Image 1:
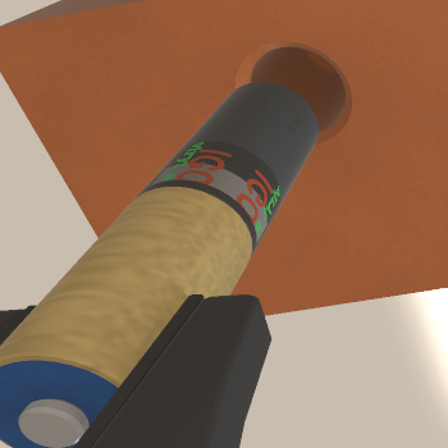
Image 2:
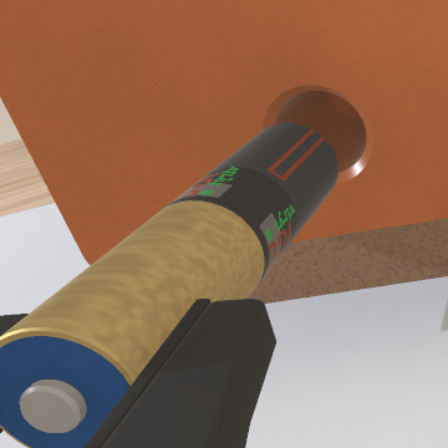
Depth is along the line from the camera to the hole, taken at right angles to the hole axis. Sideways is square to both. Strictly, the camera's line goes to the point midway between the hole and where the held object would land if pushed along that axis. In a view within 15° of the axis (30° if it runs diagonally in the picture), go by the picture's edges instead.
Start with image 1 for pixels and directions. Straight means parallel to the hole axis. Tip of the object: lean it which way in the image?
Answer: Right
